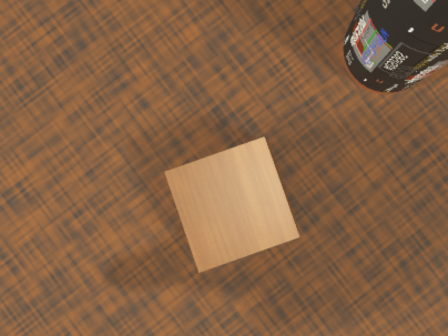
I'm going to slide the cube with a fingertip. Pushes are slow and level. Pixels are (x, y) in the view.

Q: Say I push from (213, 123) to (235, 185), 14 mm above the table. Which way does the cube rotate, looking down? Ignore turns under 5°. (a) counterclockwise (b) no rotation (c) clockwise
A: b

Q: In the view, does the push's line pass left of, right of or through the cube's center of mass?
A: Through it

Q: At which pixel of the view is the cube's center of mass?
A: (238, 199)

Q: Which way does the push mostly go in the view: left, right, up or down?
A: down
